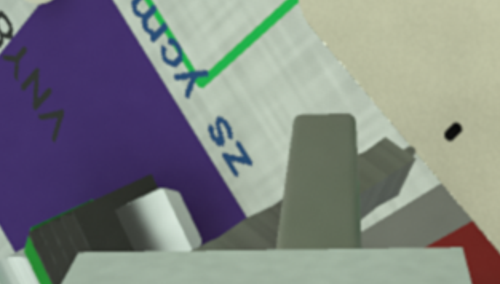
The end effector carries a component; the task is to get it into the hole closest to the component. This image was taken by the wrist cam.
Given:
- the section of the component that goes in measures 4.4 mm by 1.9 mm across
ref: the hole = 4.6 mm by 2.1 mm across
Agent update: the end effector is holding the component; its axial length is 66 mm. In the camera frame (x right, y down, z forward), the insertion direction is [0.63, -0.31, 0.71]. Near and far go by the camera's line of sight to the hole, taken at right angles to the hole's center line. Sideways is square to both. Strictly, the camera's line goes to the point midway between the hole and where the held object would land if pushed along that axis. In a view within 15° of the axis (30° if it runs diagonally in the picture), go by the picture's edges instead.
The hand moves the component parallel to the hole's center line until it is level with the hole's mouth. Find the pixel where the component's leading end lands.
x=431, y=142
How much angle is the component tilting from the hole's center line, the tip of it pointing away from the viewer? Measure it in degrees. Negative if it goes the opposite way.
1.4
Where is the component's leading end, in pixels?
x=409, y=155
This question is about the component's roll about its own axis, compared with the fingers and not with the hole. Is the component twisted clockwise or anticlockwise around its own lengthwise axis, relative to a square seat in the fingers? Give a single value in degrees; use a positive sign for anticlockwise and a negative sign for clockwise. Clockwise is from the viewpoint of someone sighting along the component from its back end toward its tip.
-26.1
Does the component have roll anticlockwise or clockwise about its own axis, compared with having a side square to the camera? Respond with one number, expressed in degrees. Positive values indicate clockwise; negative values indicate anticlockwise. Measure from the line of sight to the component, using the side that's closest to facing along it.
-26.9
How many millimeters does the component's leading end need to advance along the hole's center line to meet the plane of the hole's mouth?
7.9 mm
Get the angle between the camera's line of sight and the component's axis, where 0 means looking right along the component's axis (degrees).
37.1°
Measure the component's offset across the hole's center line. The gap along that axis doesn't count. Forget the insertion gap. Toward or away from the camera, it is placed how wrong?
Too far away from the camera
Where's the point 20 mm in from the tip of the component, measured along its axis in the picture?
x=348, y=193
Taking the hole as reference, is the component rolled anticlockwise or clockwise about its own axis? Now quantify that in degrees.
Anticlockwise, 16.6°
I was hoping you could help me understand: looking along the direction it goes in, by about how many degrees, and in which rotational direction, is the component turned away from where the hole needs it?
16.6° counterclockwise
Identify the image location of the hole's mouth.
x=453, y=131
